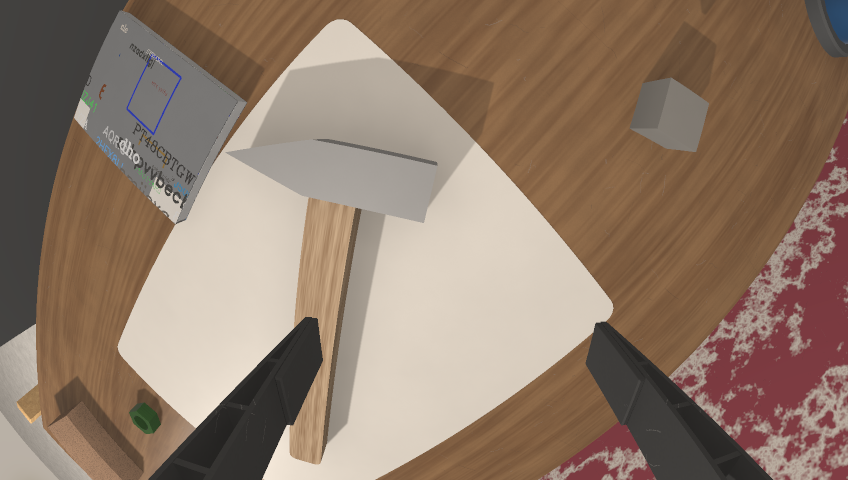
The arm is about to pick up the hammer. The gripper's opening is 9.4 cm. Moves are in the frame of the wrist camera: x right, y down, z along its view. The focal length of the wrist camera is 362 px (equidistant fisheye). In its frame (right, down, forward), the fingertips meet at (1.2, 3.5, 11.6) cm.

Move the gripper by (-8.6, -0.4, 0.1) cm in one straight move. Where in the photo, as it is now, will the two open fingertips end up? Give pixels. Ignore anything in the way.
(138, 309) and (341, 335)

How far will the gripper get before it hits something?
All the way

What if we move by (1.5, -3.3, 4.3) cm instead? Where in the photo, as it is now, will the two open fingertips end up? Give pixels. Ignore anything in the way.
(377, 243) and (581, 248)

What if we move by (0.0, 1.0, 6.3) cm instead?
(355, 326) and (536, 330)

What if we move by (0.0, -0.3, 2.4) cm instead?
(336, 315) and (565, 319)

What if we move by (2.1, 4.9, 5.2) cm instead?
(395, 405) and (574, 402)
